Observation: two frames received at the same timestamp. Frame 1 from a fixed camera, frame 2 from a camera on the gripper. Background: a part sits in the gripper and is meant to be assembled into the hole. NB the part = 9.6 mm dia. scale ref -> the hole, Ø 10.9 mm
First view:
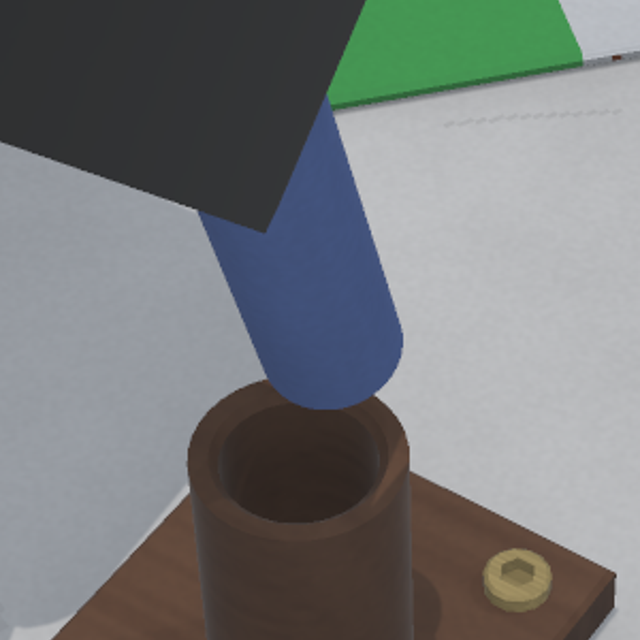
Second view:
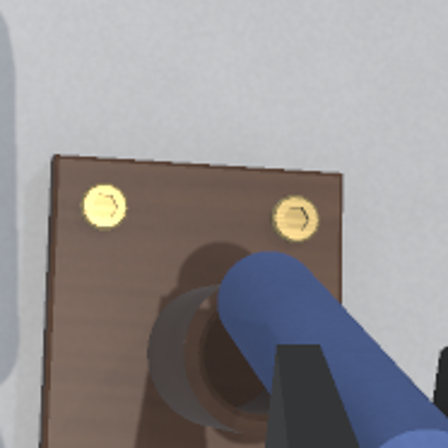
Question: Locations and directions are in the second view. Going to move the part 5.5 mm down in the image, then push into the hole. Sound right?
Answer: No. Swing the part's tail end 16° up in the image, pivoting on its leading end. Then make that move, and push it straight in.
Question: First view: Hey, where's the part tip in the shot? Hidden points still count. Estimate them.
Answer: x=335, y=355
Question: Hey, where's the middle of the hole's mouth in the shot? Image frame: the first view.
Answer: x=298, y=455
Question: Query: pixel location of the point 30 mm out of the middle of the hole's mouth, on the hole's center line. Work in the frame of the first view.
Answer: x=276, y=124
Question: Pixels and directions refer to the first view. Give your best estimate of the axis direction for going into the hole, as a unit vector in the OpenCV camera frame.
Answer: [-0.06, 0.63, 0.78]
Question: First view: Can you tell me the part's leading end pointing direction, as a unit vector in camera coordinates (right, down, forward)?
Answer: [0.07, 0.41, 0.91]
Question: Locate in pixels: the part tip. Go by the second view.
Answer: x=265, y=297
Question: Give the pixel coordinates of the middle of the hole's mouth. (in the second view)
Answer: x=260, y=356
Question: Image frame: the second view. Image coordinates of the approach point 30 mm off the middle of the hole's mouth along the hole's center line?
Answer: x=333, y=357
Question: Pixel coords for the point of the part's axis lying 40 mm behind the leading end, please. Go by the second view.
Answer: x=376, y=435
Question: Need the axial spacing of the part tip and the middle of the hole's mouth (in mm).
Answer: 4.7 mm
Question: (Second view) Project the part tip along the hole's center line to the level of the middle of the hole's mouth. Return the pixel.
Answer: x=255, y=299
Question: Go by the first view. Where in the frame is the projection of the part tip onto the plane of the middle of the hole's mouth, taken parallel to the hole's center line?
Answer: x=337, y=402
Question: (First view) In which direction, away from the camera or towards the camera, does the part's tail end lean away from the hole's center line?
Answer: towards
